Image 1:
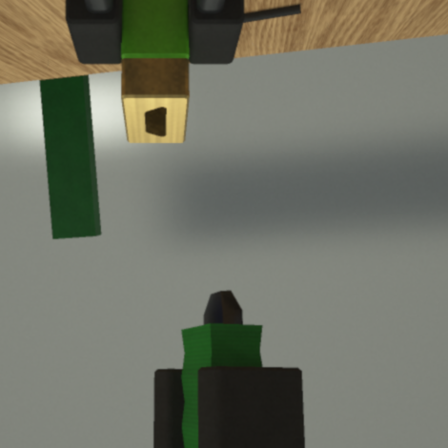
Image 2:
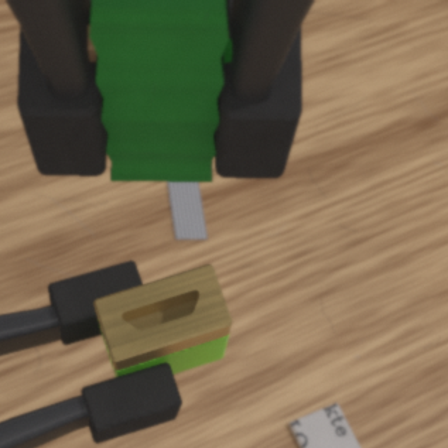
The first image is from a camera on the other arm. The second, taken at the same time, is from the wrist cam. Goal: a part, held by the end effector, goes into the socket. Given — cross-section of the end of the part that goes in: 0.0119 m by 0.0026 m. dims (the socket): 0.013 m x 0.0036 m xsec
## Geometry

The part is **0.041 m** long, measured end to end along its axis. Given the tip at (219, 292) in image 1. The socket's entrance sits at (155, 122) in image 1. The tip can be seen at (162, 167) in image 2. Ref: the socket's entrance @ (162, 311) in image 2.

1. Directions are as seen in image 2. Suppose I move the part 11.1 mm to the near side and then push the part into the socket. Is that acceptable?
No. Turn the part 19 degrees counterclockwise, as seen from its back end. Then make that move, and slide it straight in.
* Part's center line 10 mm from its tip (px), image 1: (220, 354)
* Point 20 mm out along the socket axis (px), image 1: (155, 237)
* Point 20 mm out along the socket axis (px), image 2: (162, 271)
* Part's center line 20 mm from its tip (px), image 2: (160, 89)
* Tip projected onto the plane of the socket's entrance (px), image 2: (163, 244)
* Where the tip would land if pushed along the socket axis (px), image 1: (216, 130)
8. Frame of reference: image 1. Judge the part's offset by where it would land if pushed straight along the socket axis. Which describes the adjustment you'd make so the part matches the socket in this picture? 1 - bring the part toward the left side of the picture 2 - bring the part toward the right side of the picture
1
